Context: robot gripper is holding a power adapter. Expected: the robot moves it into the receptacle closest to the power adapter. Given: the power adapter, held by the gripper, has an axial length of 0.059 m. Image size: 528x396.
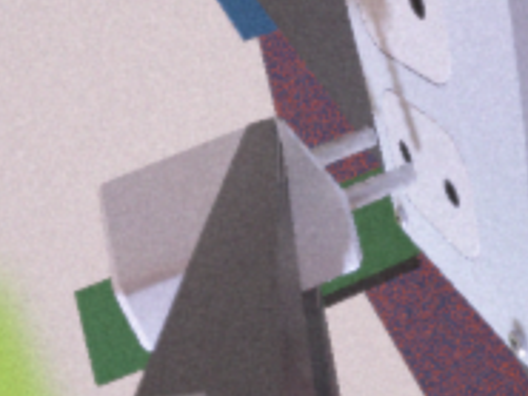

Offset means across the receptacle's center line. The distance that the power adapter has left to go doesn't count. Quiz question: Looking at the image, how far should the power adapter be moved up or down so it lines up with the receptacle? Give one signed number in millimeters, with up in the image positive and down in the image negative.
-6 mm
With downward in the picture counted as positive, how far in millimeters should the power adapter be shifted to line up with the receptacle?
+6 mm
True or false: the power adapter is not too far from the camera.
False
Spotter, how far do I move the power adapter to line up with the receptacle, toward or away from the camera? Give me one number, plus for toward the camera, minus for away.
+9 mm
